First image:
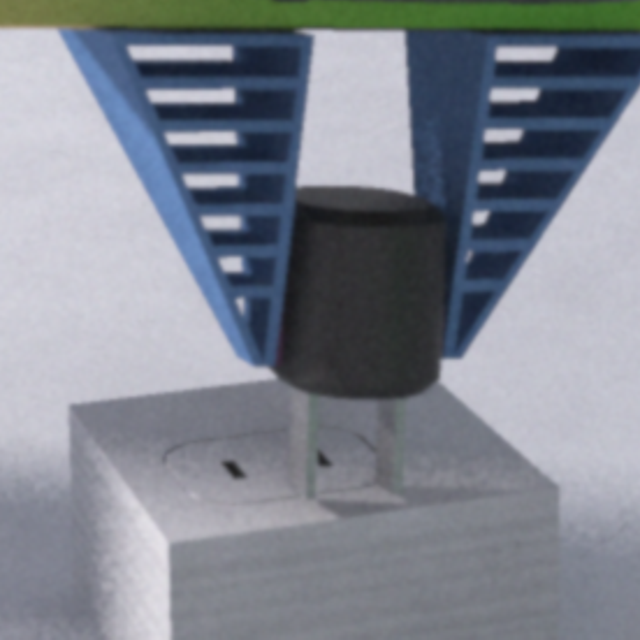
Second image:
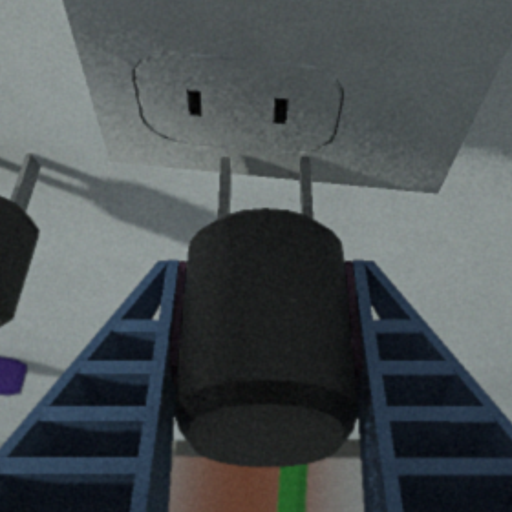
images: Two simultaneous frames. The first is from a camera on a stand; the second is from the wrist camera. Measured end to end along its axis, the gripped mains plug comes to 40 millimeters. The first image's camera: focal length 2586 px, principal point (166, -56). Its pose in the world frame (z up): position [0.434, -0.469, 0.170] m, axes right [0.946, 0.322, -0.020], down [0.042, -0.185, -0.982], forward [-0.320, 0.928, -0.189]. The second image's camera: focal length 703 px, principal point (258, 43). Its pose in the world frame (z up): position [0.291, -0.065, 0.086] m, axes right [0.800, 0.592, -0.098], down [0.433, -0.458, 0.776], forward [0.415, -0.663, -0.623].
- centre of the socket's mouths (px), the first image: (276, 463)
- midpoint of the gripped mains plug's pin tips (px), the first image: (345, 492)
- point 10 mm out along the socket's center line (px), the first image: (276, 396)
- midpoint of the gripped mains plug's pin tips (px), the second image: (265, 167)
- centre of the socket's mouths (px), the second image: (237, 107)
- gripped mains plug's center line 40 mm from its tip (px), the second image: (266, 436)
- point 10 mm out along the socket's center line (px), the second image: (229, 167)
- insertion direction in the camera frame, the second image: [0.10, -0.78, 0.62]
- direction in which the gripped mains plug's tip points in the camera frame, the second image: [0.00, -0.70, 0.72]
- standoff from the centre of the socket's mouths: 1 mm
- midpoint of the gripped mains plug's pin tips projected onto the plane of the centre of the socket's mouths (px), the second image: (266, 161)
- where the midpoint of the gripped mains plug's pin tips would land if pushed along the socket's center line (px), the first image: (345, 500)

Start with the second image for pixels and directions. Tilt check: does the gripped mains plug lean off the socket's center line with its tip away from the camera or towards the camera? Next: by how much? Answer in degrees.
away, 7 degrees

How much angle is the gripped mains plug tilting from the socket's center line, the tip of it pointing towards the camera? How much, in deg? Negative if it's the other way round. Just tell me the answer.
-7

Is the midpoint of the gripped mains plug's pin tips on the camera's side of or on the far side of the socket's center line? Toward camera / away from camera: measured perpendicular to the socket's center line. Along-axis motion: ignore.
far side

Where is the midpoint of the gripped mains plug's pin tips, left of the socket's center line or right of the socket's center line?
right

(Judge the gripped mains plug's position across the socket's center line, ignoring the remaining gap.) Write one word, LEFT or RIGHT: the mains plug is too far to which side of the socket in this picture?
RIGHT

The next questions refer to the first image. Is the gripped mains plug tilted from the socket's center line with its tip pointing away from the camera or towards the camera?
towards

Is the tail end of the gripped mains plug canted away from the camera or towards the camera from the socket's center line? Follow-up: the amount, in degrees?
away, 8 degrees

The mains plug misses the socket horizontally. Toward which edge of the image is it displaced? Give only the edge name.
right

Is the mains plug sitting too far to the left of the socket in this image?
No
